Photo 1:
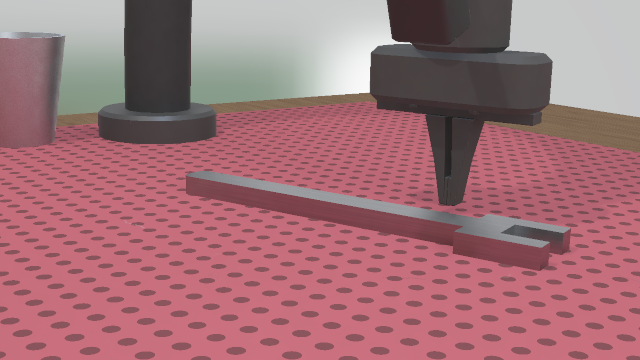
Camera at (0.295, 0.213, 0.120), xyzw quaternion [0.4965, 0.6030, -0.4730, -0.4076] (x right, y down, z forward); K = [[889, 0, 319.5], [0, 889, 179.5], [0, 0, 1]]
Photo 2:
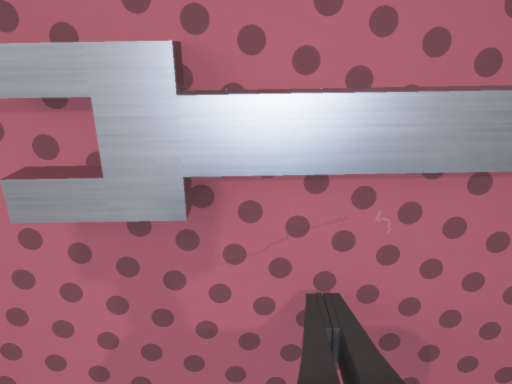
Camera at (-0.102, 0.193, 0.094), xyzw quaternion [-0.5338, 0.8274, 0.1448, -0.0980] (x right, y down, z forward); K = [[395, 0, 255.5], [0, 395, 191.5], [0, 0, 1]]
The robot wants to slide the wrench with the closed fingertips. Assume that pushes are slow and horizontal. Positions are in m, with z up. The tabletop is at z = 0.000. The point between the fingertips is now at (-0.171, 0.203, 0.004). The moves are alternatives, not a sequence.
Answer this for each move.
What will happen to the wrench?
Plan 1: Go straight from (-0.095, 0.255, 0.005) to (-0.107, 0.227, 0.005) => It slides along with almost no turn.
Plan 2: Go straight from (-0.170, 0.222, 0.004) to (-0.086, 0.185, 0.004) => It slides, and turns clockwise by about 25° (seen from above).
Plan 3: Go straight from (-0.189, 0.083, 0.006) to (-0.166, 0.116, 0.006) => It slides along with almost no turn.
